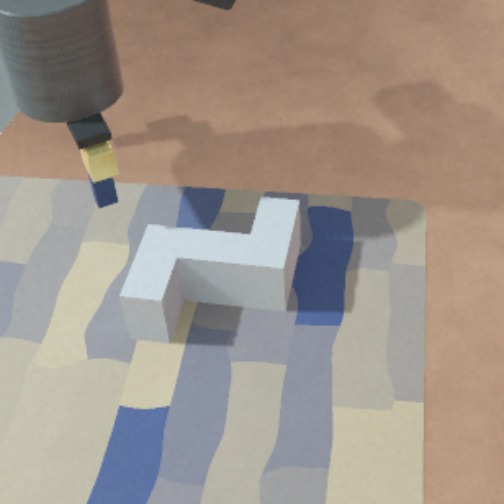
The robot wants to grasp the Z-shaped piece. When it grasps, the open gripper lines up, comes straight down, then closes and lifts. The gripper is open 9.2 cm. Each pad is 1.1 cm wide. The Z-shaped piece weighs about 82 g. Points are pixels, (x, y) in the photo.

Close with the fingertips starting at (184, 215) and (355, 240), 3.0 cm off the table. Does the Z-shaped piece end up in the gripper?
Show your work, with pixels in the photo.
Way in: clear.
The fingers overlap it by 0.3 cm from their tips.
Width at the pads: 2.0 cm
Once gripped, the pads press on it head-on.
Weight: about 82 g
Center of mass: (216, 267), 3.4 cm horizontally from the middle of where it's gripped
The pads can hold that.
Answer: Yes.
